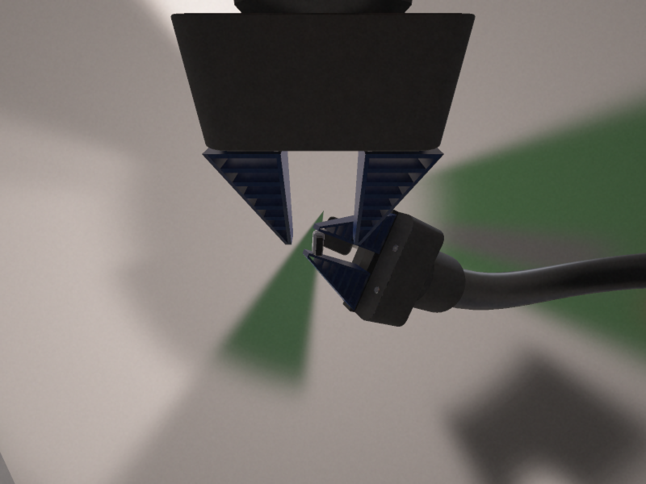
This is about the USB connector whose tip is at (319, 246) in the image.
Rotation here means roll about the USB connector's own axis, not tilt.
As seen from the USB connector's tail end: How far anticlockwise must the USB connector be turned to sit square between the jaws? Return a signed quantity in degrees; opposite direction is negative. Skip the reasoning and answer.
18
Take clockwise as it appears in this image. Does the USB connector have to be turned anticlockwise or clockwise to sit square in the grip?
Clockwise
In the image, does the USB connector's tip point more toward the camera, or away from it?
Toward
